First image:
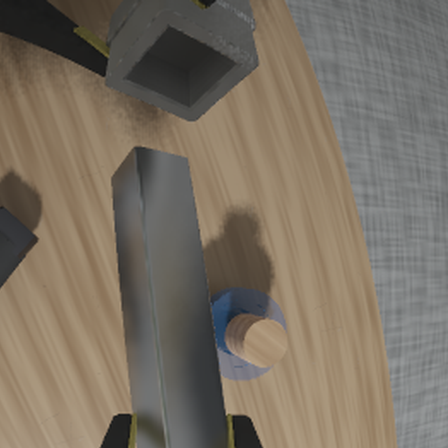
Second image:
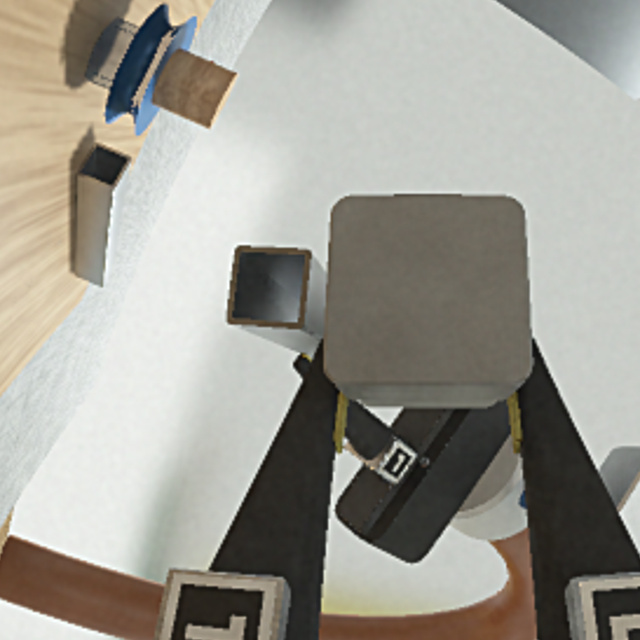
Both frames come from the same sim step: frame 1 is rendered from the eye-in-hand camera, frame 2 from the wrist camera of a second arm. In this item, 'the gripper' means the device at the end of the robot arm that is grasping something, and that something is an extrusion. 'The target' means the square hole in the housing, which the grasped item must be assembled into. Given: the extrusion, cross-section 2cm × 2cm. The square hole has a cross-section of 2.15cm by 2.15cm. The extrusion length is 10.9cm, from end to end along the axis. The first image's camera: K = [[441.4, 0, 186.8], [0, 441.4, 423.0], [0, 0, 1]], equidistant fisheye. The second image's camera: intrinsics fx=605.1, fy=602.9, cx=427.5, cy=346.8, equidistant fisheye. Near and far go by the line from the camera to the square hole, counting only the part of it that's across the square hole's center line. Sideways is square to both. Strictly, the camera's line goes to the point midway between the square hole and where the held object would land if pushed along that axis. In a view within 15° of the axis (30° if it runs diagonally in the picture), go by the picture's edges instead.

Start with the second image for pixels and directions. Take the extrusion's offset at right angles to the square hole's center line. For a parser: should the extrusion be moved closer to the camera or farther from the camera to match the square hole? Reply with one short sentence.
It should be moved closer to the camera.
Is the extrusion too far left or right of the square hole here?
left
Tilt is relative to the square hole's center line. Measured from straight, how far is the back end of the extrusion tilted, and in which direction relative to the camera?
7°, away from the camera
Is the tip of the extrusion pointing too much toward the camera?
Yes
